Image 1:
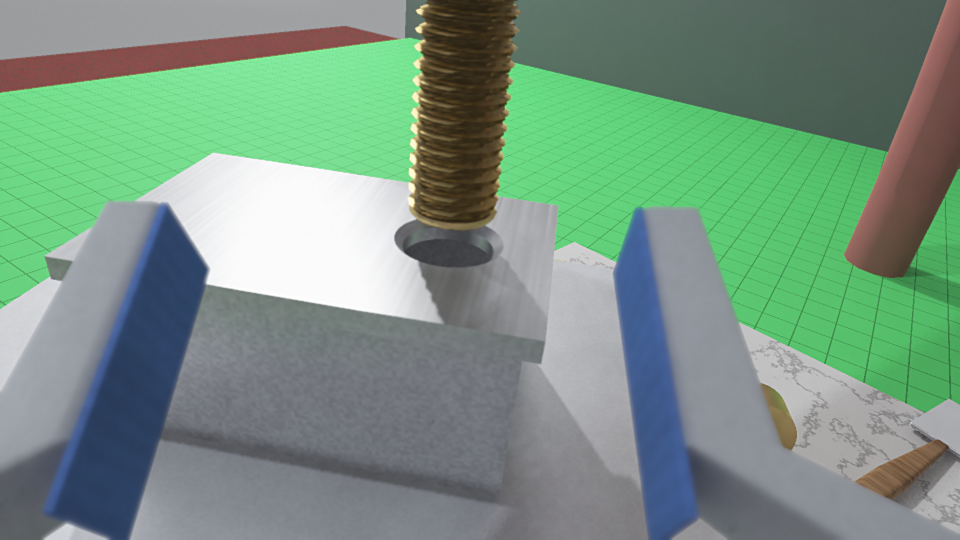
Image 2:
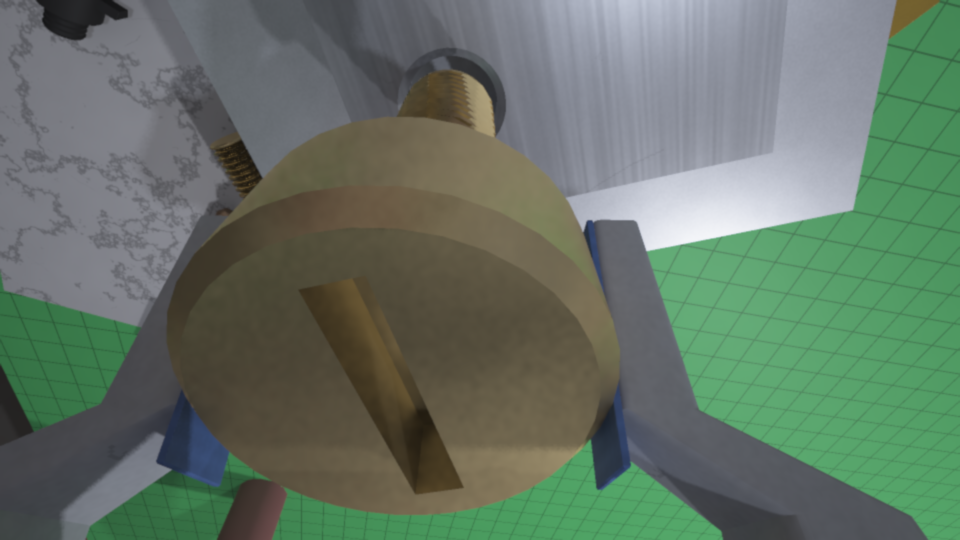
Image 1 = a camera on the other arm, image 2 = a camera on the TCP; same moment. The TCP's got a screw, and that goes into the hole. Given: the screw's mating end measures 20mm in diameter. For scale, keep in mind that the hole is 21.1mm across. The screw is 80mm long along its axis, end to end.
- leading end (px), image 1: [452, 212]
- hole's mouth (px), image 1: [449, 240]
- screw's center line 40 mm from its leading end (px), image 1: [468, 20]
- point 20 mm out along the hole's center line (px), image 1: [456, 156]
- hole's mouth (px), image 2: [452, 106]
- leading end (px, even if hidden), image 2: [449, 115]
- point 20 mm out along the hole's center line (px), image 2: [446, 135]
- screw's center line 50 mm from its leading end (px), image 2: [428, 227]
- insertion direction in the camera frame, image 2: [0.00, -0.57, 0.82]
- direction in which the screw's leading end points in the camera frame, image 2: [0.00, -0.57, 0.82]
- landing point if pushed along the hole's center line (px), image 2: [450, 105]
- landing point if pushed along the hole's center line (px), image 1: [449, 240]
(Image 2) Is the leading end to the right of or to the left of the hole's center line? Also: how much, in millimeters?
left, 0.3 mm
